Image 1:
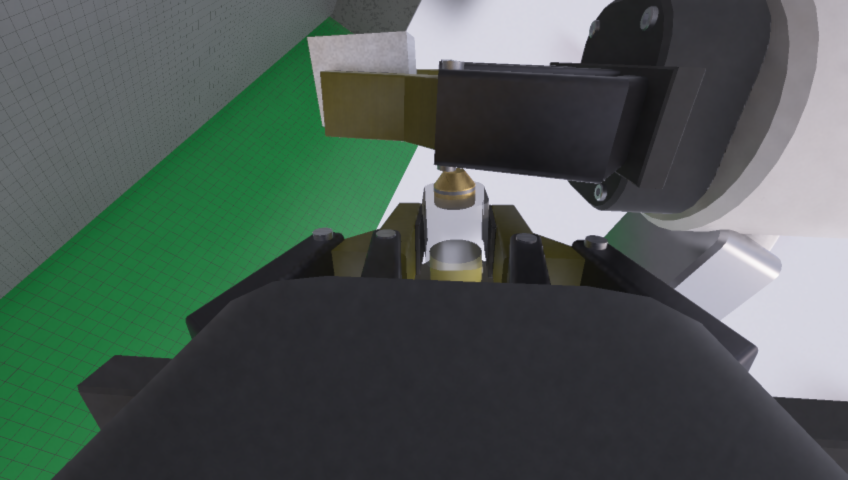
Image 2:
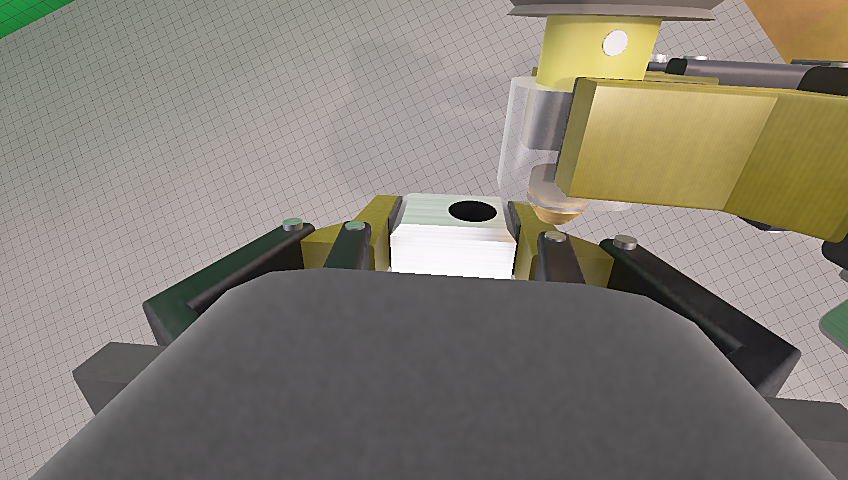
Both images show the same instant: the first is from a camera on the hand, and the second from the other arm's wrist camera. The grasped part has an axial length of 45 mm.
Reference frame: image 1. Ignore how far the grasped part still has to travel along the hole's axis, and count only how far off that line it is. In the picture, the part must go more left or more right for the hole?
More left
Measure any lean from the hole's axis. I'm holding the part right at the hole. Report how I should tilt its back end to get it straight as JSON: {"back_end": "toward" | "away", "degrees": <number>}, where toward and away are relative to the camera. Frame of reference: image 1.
{"back_end": "away", "degrees": 1.5}
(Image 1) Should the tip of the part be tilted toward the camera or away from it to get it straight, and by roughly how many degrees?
Toward the camera, 1.5°
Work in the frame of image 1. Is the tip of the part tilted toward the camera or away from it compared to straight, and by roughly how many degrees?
Away from the camera, 1.5°
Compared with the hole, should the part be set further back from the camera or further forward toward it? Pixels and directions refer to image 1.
Further back
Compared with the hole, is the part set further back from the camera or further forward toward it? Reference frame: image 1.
Further forward
